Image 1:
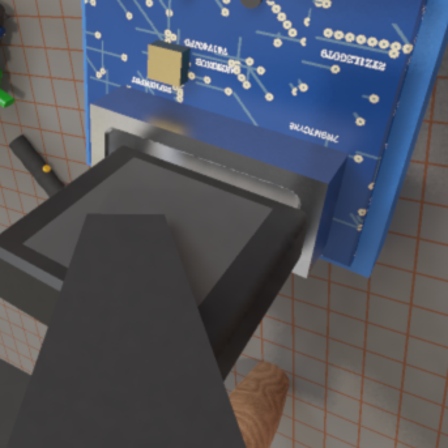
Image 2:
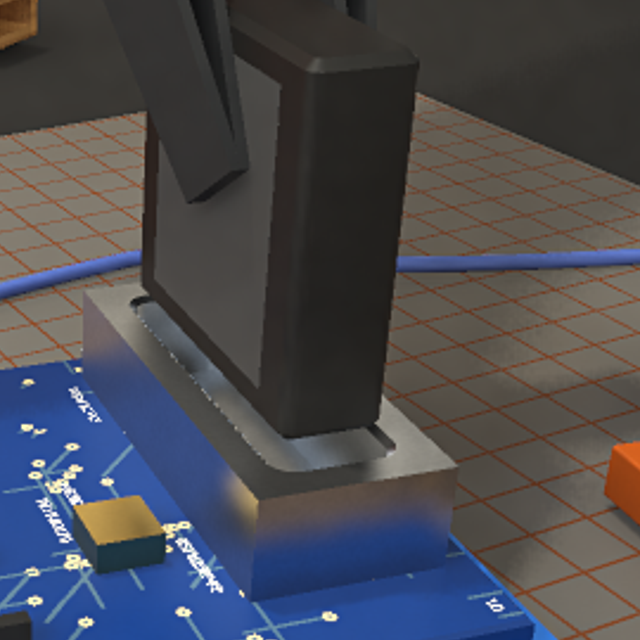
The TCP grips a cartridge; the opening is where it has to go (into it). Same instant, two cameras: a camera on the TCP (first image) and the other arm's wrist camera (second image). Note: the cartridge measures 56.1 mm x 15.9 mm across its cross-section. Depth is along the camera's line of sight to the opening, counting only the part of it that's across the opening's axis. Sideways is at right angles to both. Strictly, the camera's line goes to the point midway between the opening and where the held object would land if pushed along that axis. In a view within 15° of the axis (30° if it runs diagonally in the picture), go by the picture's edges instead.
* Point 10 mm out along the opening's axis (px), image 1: (172, 203)
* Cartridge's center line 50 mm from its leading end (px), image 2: (271, 31)

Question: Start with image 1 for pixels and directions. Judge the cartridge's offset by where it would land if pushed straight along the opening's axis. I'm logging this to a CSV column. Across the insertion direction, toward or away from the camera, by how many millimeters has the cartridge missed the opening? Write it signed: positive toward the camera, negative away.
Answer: 1

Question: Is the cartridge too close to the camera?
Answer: Yes.
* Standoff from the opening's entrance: 0 mm
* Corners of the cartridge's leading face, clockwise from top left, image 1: (125, 147), (305, 212), (296, 253), (124, 184)
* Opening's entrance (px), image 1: (191, 185)
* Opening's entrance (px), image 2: (251, 368)
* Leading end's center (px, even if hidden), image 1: (205, 197)
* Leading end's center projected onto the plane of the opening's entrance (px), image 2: (249, 354)
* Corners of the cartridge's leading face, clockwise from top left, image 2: (147, 290), (219, 280), (370, 426), (285, 440)
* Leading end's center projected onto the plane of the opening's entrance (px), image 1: (205, 196)
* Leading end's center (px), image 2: (249, 352)
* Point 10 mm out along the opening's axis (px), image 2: (255, 308)
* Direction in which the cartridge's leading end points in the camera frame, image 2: [0.01, 0.88, 0.47]

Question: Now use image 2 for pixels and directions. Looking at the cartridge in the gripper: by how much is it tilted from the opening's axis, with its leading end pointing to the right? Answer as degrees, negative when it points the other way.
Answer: 0

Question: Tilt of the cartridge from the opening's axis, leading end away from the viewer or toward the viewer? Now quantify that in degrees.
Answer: 0°
